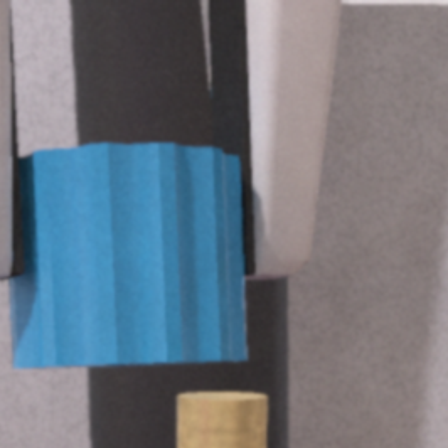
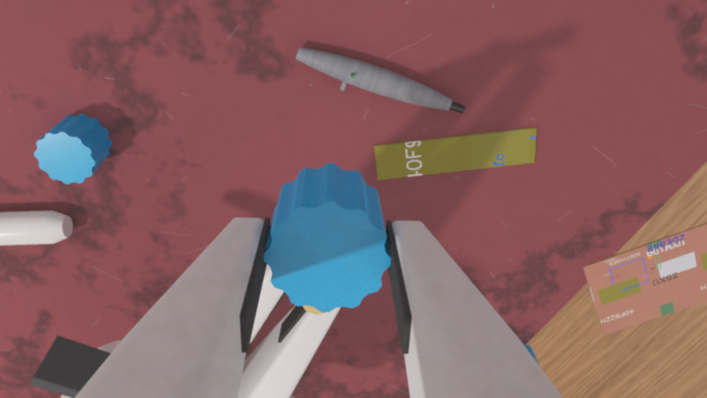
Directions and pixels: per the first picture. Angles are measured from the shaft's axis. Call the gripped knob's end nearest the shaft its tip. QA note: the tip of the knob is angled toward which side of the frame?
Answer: Right

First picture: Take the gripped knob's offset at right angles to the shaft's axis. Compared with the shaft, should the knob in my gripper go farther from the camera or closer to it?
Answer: It should go closer to the camera.

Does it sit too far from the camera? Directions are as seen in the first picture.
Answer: Yes.

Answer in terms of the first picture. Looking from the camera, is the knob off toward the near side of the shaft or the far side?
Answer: Far side

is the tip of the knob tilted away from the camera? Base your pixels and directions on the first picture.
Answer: no

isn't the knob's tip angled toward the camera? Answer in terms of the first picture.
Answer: yes

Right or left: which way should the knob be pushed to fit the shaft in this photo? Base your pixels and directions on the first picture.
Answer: It should be pushed to the right.

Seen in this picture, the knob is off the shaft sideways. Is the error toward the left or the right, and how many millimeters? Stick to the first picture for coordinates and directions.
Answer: Toward the left, 8.7 mm
